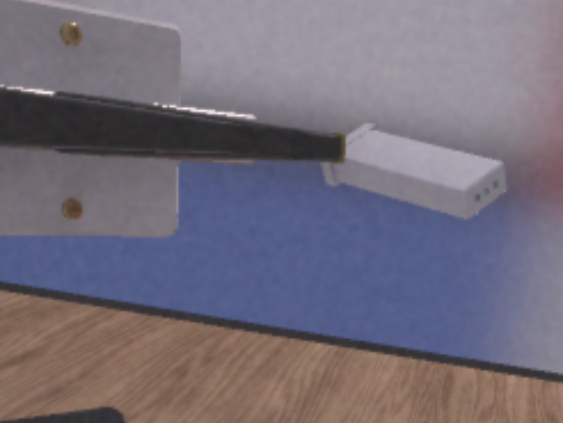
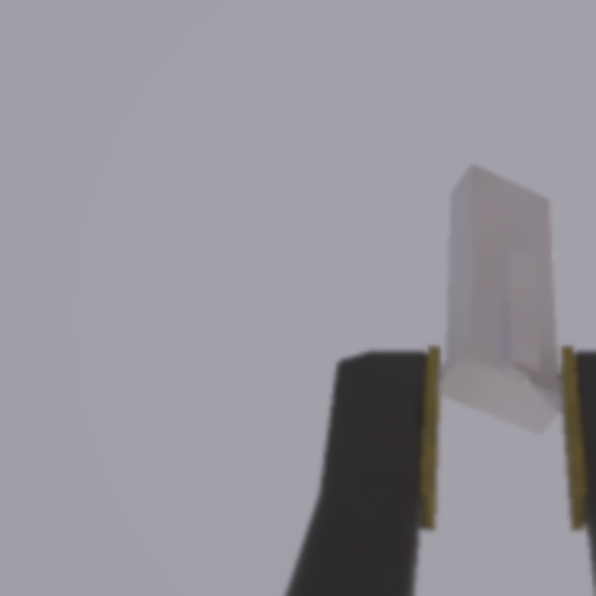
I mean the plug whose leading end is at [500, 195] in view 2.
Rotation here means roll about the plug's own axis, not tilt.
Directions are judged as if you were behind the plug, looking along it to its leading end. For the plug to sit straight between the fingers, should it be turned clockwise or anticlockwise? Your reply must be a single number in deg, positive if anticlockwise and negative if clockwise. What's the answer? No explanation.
+29
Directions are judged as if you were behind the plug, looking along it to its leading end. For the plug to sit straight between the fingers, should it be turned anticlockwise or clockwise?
anticlockwise
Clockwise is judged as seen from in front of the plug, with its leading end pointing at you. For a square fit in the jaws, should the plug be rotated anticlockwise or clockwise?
clockwise
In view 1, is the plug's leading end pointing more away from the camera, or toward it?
toward
